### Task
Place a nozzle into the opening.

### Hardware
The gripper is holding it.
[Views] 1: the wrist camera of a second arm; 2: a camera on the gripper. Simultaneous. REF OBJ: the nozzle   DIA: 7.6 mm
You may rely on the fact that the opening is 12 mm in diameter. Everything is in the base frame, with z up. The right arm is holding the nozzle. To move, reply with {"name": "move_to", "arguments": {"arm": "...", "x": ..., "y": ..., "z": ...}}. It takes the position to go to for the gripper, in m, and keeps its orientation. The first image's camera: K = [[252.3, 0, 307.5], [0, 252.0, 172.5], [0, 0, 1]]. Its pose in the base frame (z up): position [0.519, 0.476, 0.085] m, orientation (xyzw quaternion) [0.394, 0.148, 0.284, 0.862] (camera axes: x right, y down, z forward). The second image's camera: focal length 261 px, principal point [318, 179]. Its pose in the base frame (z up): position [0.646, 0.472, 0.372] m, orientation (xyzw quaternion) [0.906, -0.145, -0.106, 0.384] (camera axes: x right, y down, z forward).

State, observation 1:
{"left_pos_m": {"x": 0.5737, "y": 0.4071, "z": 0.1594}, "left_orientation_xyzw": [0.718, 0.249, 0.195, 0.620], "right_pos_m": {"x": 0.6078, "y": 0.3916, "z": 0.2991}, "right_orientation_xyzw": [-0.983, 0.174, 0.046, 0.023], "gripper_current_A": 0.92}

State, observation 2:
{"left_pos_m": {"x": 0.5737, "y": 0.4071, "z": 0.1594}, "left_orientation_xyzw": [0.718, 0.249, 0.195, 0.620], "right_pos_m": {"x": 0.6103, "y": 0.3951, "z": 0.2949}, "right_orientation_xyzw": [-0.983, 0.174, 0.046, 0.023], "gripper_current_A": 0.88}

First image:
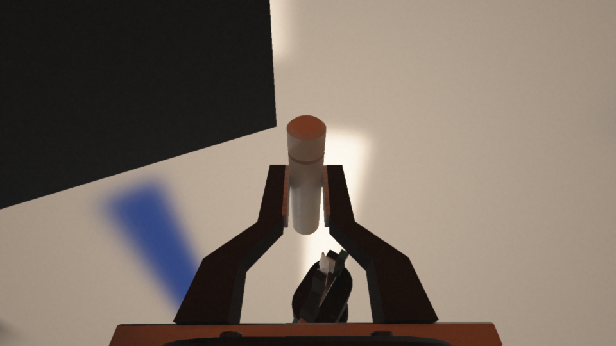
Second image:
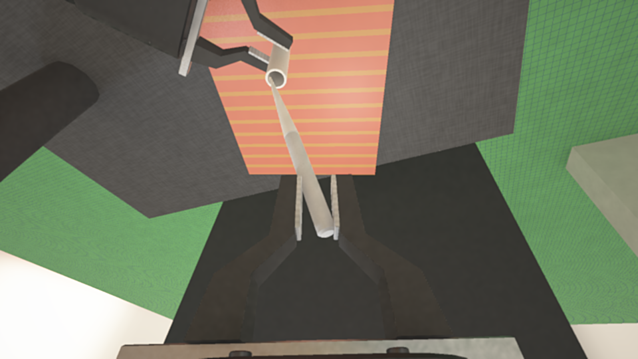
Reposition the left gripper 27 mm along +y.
{"name": "move_to", "arguments": {"arm": "left", "x": 0.5737, "y": 0.4341, "z": 0.1594}}

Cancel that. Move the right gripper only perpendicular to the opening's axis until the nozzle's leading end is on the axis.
{"name": "move_to", "arguments": {"arm": "right", "x": 0.6060, "y": 0.3834, "z": 0.2944}}

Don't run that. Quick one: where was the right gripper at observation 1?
{"x": 0.6078, "y": 0.3916, "z": 0.2991}

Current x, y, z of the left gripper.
{"x": 0.5737, "y": 0.4071, "z": 0.1594}
